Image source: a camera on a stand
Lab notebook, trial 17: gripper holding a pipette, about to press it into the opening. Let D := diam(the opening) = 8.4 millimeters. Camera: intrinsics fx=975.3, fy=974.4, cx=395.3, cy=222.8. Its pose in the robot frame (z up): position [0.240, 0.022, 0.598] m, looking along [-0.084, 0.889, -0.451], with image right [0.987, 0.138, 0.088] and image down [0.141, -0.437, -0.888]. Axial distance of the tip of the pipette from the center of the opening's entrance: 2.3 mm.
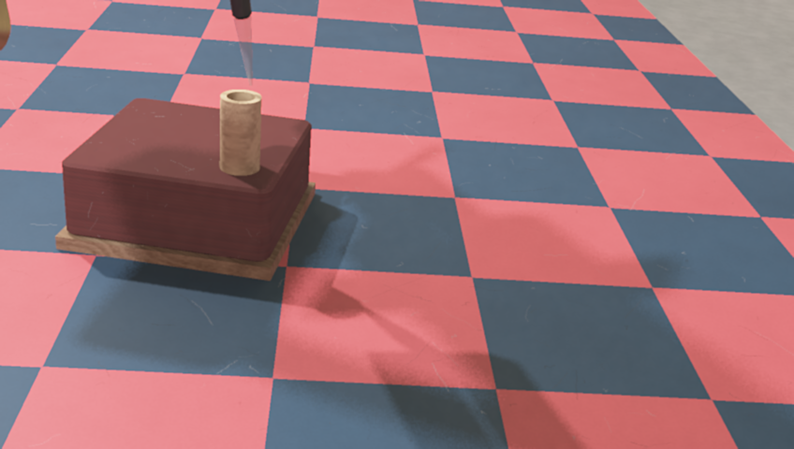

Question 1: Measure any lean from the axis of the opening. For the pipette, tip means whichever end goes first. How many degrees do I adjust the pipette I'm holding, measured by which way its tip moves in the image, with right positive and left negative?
-8°

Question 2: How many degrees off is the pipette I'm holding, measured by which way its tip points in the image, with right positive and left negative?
8°

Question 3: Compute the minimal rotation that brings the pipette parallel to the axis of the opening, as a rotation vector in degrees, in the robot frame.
[-2, 8, 0]

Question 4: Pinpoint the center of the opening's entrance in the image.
(241, 96)

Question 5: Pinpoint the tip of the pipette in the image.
(251, 85)

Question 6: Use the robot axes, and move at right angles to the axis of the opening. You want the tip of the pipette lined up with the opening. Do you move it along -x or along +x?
-x

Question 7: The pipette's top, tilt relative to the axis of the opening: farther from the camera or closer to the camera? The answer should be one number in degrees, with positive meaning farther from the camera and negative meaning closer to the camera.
0

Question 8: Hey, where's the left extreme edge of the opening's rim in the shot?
(226, 95)

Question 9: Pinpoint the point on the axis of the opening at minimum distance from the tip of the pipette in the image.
(241, 88)

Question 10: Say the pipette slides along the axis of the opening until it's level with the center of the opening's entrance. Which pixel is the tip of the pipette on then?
(250, 93)

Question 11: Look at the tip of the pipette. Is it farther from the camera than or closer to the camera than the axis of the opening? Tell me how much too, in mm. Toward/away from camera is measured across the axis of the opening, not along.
3.2 mm farther

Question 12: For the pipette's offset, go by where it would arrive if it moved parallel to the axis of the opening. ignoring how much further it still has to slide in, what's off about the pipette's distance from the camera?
it's too far

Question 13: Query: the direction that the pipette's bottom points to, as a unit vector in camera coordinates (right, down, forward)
[0.05, 0.88, 0.47]

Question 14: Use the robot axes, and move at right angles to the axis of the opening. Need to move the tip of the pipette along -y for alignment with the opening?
yes

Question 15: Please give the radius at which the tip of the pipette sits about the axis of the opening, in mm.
4.3
